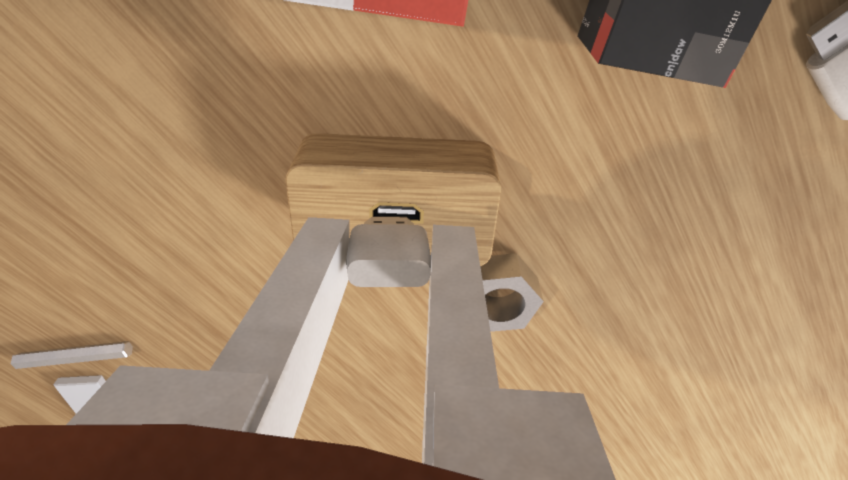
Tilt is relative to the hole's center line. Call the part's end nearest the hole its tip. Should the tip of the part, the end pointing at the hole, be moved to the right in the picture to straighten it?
Yes
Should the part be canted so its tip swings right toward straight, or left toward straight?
Right
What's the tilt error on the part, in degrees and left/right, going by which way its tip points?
3° left
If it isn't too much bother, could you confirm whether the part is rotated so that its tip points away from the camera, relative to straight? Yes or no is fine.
Yes
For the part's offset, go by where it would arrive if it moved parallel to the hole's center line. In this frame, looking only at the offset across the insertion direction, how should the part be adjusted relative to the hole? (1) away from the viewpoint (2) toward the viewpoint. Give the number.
1
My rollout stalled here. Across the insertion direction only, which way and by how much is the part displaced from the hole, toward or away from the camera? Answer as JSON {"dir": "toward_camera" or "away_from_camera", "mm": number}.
{"dir": "toward_camera", "mm": 3.0}
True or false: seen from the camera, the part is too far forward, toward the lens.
True
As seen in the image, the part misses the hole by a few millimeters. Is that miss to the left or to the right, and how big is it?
To the left, 1.8 mm
